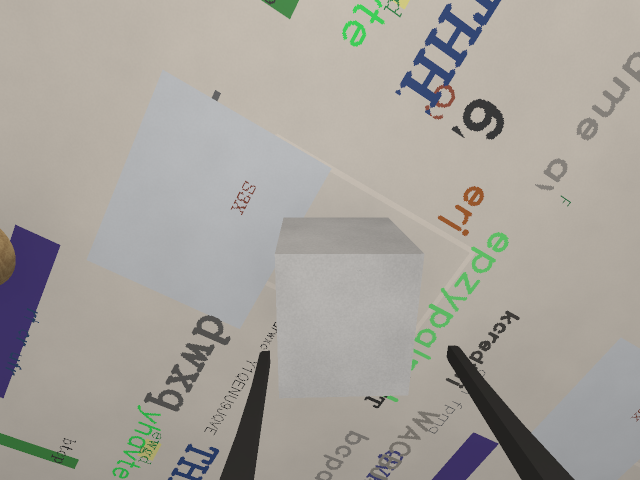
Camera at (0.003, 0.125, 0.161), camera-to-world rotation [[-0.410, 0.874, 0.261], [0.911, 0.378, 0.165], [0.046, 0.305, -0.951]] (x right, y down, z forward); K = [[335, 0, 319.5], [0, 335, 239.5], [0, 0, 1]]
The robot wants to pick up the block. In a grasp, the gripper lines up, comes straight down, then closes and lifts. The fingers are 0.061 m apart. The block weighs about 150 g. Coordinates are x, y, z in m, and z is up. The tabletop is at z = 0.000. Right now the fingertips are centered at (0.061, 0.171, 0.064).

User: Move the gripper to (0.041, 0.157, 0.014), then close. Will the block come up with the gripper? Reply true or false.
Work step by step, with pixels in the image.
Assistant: Open fingertips: (269, 242) and (400, 240)
Their height above the table: 0.014 m
Way in: clear.
The fingers overlap it by 0.039 m from their tips.
Width at the pads: 0.051 m
Once gripped, the pads press on it head-on.
Weight: about 150 g
Center of mass: (339, 297), 0.022 m horizontally from the middle of where it's gripped
The pads can hold that.
Answer: true
